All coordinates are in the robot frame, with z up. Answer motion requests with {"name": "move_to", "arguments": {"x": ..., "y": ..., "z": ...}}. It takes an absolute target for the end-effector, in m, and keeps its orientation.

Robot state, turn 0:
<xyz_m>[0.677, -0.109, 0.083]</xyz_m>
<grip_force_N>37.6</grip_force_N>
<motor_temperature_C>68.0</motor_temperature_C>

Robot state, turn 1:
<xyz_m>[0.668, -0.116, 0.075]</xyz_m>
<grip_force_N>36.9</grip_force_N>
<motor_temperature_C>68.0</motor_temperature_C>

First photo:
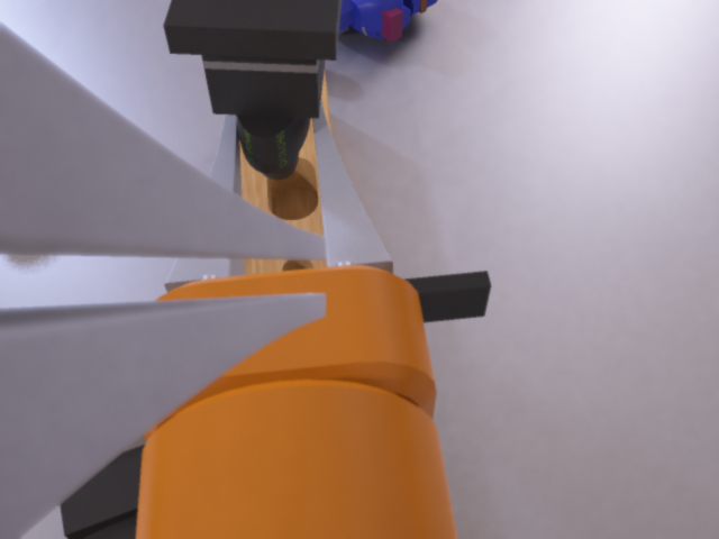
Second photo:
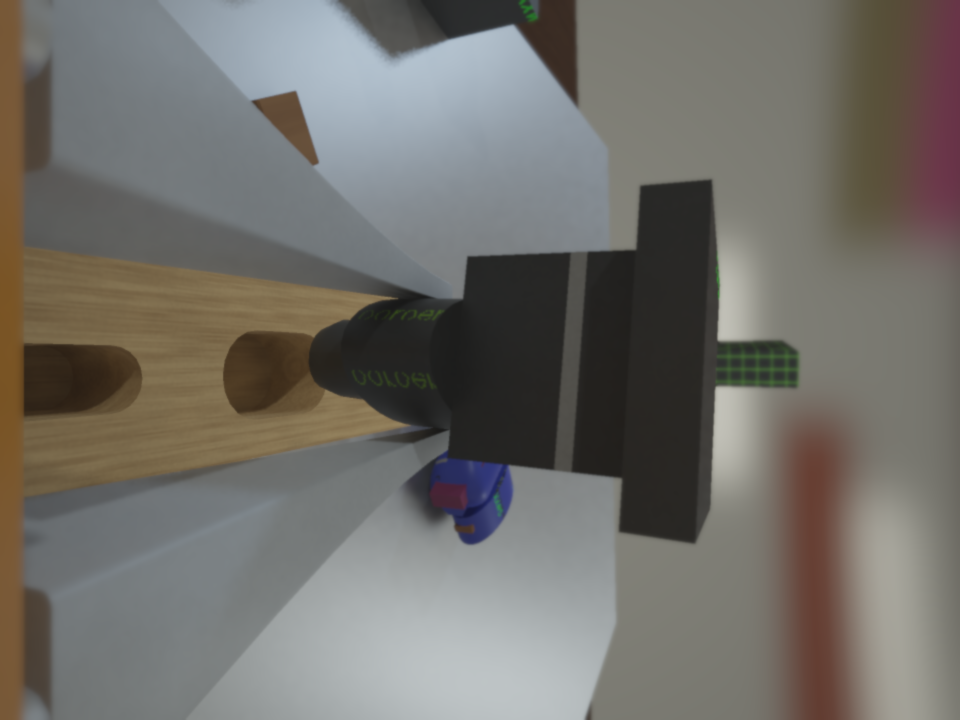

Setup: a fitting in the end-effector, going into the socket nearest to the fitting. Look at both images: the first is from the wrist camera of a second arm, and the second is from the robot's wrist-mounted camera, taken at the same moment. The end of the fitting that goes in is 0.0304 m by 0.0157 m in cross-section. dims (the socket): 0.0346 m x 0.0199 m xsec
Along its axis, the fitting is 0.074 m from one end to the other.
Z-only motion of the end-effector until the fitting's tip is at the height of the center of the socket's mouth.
{"name": "move_to", "arguments": {"x": 0.668, "y": -0.116, "z": 0.056}}

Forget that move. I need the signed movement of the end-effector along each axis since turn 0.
[-0.009, -0.007, -0.008]

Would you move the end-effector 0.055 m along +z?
{"name": "move_to", "arguments": {"x": 0.668, "y": -0.116, "z": 0.130}}
